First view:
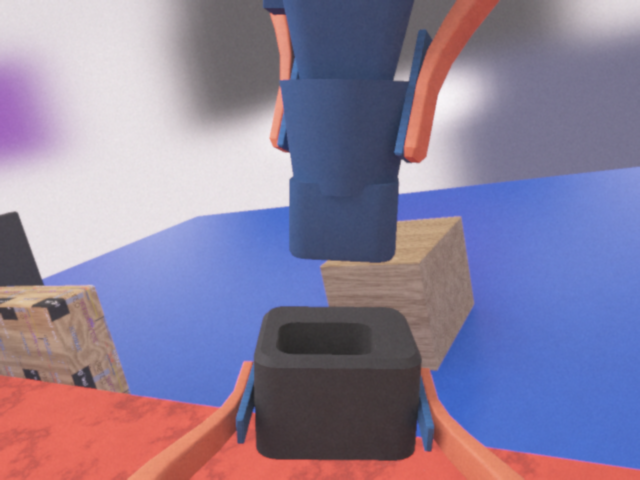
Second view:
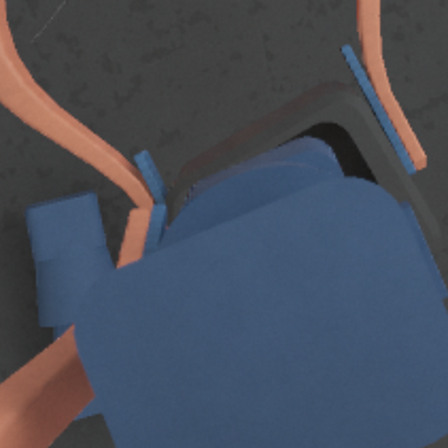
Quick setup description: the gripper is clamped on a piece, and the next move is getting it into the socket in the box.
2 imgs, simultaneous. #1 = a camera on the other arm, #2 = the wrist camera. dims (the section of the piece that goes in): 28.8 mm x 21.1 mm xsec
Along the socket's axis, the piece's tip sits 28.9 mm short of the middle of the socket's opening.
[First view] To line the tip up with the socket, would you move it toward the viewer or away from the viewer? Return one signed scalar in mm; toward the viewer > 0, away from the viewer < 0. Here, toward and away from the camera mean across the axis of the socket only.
-4
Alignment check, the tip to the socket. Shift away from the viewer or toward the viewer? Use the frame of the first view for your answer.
away
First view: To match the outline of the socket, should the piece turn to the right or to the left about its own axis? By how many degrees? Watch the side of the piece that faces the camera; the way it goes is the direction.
right, 7.5°
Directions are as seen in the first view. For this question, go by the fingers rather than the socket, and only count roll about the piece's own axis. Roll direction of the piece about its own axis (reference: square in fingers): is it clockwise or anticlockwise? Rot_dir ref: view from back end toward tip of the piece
anticlockwise
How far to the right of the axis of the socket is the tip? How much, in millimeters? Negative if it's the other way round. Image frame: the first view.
5
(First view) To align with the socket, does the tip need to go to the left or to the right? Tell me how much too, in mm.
left, 5 mm
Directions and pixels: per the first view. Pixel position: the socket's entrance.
(325,337)
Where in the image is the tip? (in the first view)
(343,250)
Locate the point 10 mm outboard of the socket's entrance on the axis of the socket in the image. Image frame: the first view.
(326,306)
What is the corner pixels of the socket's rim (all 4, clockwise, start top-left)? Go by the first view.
(279,322), (370,323), (378,355), (274,354)
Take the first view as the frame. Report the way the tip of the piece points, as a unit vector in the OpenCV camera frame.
[-0.01, 0.96, 0.27]
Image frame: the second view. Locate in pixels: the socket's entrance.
(301,193)
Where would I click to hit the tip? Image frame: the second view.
(272,212)
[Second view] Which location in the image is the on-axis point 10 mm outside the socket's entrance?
(303,202)
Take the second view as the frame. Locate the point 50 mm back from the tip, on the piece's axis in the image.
(271,283)
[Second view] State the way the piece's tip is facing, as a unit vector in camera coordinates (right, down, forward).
[0.04, 0.05, 1.00]
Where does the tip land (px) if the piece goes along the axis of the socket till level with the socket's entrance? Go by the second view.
(272,185)
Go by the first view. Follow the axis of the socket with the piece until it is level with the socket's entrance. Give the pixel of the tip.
(340,344)
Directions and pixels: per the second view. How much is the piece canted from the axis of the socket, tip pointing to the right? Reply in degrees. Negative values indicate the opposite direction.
0.0
